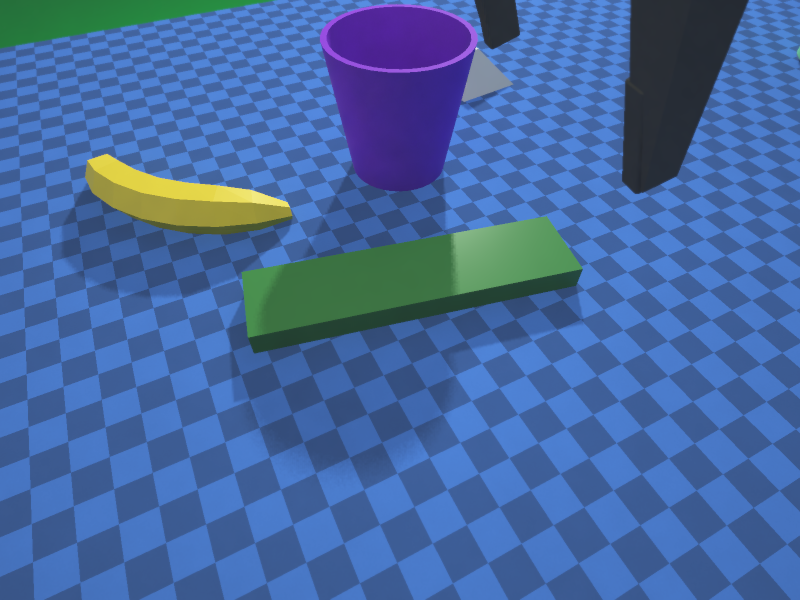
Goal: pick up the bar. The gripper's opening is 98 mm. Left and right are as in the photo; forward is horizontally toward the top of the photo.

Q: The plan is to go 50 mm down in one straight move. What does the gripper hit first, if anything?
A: Nothing
